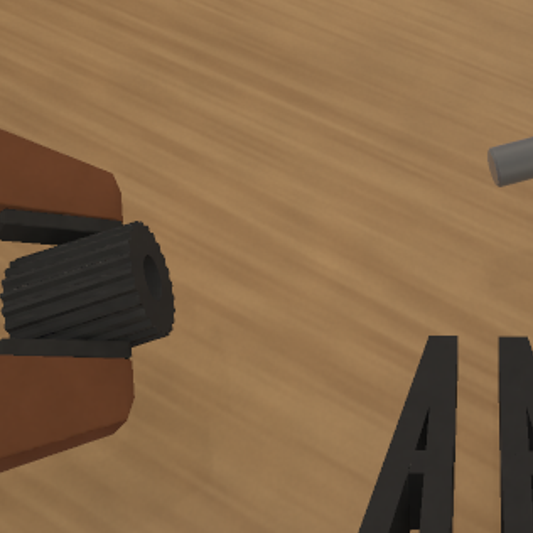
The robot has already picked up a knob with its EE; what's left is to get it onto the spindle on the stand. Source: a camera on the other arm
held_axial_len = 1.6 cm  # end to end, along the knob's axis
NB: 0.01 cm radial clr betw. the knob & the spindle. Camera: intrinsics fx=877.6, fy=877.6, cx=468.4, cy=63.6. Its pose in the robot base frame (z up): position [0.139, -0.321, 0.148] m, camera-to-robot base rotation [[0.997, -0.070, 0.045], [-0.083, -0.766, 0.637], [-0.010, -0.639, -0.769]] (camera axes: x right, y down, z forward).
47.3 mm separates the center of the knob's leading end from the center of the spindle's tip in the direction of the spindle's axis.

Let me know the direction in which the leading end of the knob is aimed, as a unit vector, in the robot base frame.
[0.97, 0.21, 0.10]
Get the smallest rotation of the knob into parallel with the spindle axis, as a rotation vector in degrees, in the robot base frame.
[-1, 6, 0]
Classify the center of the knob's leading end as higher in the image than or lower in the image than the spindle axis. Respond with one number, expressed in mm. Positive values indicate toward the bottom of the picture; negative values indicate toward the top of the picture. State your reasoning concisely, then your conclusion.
Leading end at (152, 277), spindle at (492, 168)
Gap along the axis ≈ 47.3 mm
Pushed straight on, it lands at (498, 185)
Its miss has a component of 18.1 px toward the bottom of the picture
Scale that way ≈ 7.18 px/mm
Offset = 18.1 / 7.18 = 2.5 mm
Answer: 2.5
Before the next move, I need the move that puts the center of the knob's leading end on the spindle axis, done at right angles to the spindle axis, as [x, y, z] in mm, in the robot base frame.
[-0.6, 2.8, 0.1]
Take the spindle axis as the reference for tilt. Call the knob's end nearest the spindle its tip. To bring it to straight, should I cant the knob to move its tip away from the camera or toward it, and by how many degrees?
Tip away from the camera, 5°
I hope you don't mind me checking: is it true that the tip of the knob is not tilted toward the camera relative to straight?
No
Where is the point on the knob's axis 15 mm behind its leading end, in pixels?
(37, 314)
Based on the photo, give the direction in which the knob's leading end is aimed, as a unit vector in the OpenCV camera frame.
[0.95, -0.29, 0.10]
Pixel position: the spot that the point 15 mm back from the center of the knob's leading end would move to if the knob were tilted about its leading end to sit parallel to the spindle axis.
(32, 310)
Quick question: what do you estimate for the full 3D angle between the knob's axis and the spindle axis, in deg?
6°
